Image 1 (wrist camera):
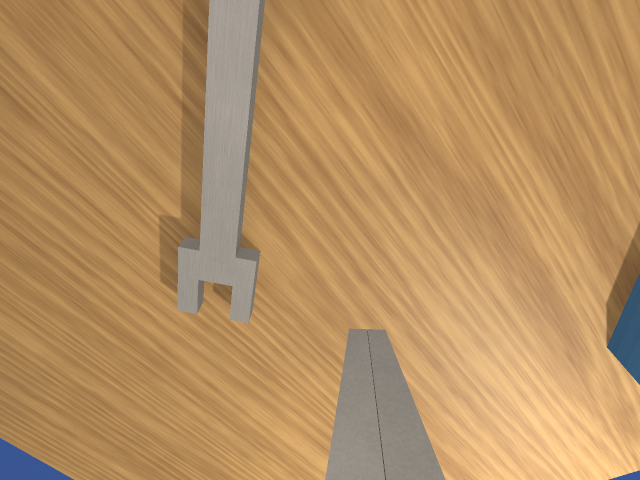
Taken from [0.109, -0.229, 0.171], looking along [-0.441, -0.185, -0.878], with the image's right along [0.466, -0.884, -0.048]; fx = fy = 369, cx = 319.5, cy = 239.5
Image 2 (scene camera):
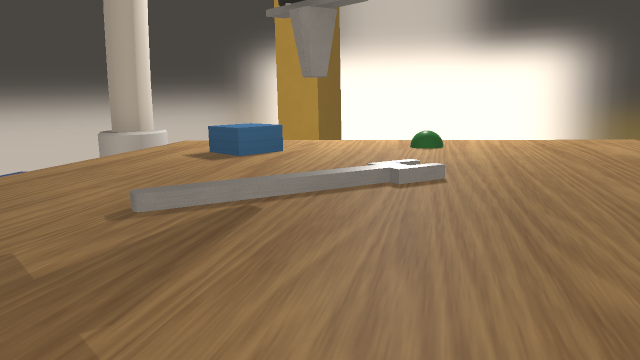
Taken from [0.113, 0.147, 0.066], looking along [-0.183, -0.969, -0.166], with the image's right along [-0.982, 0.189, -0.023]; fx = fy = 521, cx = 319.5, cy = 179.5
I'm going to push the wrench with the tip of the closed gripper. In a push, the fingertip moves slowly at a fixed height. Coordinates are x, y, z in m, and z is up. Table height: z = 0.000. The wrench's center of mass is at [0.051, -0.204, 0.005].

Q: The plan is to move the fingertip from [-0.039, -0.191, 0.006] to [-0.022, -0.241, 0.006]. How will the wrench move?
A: It slides, and turns counterclockwise by about 15° (seen from above).
